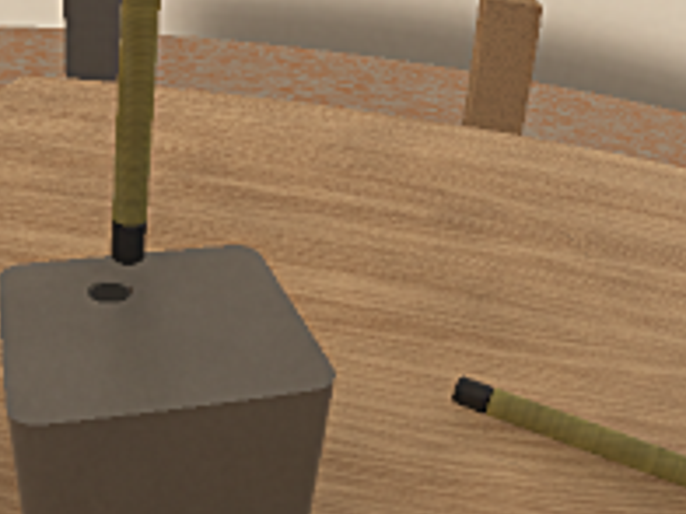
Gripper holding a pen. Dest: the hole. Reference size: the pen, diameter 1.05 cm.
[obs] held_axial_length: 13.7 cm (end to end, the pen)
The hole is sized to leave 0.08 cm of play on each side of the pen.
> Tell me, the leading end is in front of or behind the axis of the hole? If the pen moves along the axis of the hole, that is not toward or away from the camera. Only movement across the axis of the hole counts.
behind

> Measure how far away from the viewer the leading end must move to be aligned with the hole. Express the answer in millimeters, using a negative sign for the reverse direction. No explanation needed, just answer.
-11.2

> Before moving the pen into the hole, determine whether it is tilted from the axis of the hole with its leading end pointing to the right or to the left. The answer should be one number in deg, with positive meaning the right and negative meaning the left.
-3.2
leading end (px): (127, 259)
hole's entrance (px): (110, 290)
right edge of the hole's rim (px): (130, 290)
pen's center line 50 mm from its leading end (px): (135, 100)
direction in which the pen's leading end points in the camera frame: [-0.06, 0.87, 0.49]
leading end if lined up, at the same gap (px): (109, 277)
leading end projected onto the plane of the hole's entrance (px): (127, 271)
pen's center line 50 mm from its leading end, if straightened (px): (125, 102)
